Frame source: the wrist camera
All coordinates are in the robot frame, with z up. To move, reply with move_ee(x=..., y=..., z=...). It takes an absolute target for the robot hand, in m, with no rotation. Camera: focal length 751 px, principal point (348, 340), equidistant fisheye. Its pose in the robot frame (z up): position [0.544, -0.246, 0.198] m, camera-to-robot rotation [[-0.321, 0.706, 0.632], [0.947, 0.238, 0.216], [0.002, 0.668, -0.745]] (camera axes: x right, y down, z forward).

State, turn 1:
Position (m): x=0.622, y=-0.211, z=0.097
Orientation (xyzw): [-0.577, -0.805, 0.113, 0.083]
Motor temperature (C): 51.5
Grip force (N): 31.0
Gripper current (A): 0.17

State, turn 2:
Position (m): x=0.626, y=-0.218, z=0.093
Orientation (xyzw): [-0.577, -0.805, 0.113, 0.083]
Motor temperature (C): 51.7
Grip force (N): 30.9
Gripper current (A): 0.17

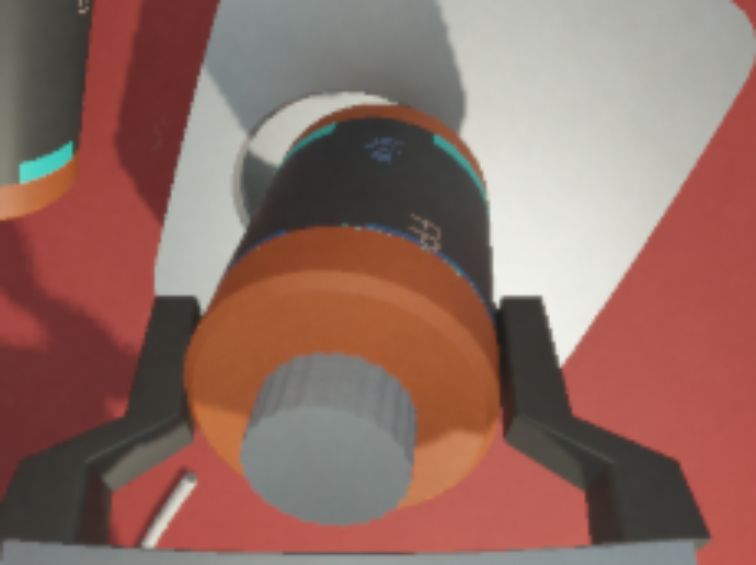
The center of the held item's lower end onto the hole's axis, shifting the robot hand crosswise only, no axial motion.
move_ee(x=0.633, y=-0.225, z=0.093)
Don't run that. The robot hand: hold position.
move_ee(x=0.626, y=-0.218, z=0.093)
